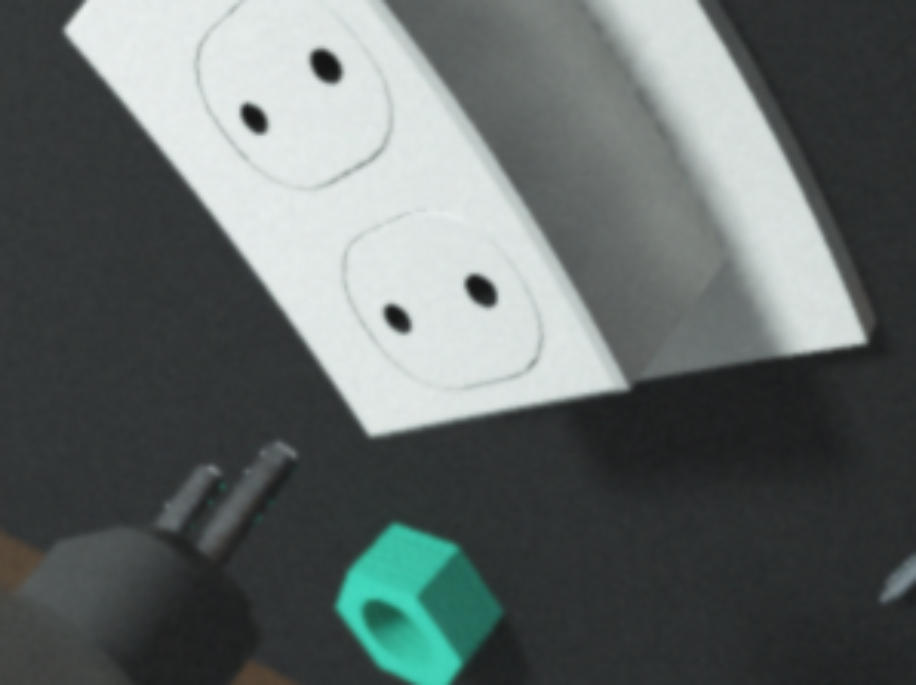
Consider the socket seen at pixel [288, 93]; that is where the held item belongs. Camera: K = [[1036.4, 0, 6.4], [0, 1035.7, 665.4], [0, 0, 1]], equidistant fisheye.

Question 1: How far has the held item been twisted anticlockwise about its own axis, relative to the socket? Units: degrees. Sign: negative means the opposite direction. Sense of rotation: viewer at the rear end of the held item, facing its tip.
3

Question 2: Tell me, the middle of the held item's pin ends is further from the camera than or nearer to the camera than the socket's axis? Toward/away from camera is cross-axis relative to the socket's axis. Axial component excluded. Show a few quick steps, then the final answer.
Tip at (246, 464), socket at (288, 93)
Gap along the axis ≈ 42.9 mm
Pushed straight in, it lands at (433, 289)
Its miss has a component of 14.6 px further from the camera
Scale that way ≈ 4.61 px/mm
Offset = 14.6 / 4.61 = 3.2 mm
=> further

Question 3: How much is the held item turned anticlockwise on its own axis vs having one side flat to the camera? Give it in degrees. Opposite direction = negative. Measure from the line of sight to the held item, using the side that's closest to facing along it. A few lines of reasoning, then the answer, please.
Across its tip, its midline runs from (234, 452) to (257, 475)
Square to the camera, that would run from (232, 454) to (259, 474)
So it's rolled about 17° clockwise
=> -17

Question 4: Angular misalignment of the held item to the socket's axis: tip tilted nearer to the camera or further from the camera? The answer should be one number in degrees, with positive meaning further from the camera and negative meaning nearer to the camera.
-2

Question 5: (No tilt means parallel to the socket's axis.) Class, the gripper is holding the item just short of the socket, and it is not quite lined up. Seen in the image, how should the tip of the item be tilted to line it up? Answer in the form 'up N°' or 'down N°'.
down 9°

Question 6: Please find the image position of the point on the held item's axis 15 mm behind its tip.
(177, 554)

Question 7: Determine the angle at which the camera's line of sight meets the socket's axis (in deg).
47

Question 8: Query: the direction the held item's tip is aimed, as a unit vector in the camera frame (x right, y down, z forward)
[0.61, -0.78, 0.13]

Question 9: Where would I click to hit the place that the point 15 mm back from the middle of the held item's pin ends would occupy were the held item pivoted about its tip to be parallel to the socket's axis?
(165, 539)

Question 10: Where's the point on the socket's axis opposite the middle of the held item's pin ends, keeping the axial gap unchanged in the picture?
(73, 242)
